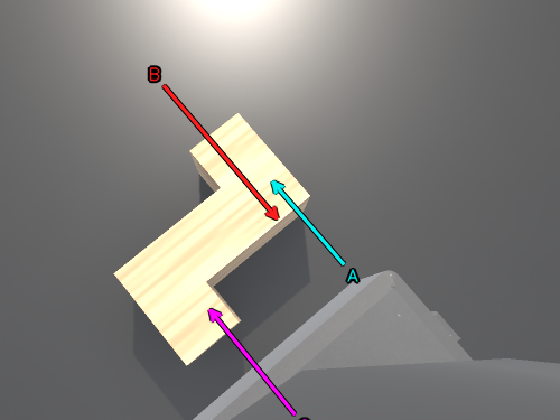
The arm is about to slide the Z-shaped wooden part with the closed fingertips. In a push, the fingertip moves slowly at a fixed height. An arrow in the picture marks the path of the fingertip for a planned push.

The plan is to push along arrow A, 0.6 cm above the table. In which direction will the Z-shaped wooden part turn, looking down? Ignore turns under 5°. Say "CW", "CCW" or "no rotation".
CCW
